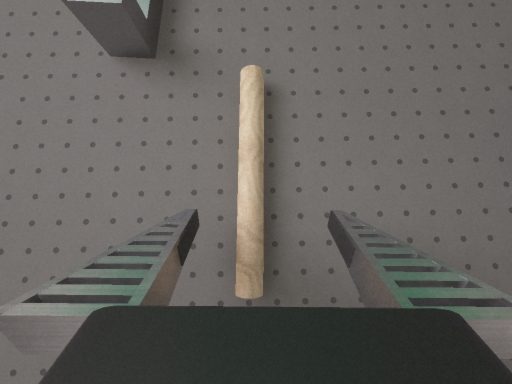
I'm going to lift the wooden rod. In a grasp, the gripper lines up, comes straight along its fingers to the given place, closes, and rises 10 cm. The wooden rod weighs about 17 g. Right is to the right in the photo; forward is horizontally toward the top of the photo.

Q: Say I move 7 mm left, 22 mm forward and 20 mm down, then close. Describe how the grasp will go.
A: It's held firmly, and lifts cleanly.
